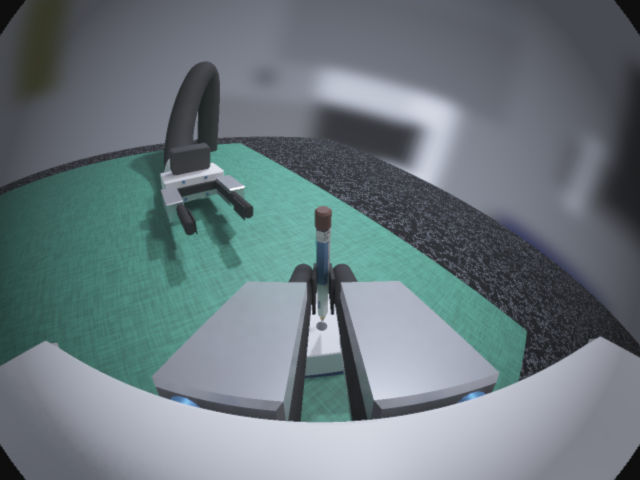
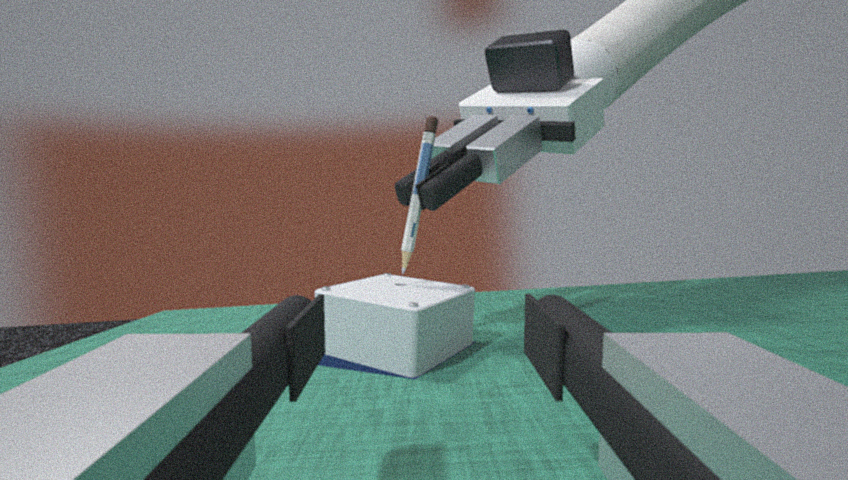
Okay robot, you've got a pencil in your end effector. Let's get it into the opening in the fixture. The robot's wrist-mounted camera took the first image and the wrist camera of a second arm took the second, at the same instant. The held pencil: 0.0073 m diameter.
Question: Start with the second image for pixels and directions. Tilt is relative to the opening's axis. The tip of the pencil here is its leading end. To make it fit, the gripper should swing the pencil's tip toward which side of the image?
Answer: Right
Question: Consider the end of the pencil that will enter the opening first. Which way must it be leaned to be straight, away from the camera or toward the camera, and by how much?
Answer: Away from the camera, 2°
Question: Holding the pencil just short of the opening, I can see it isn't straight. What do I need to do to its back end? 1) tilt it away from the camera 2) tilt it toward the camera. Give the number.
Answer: 2
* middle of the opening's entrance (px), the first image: (321, 326)
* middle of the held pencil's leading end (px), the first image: (322, 322)
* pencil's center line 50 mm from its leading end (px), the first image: (322, 278)
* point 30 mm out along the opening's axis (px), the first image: (325, 299)
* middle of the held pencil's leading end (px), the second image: (403, 273)
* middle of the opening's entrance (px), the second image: (401, 284)
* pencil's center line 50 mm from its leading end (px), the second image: (418, 192)
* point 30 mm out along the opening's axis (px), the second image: (403, 235)
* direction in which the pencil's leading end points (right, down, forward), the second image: [-0.19, 0.98, 0.08]
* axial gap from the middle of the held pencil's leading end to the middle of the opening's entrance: 0.007 m
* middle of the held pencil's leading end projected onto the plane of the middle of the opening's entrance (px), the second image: (402, 284)
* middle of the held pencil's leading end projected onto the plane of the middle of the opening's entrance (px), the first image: (321, 327)
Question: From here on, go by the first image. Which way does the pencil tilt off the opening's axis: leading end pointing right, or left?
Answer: right
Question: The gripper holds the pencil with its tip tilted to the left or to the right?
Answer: The tip is tilted to the right.
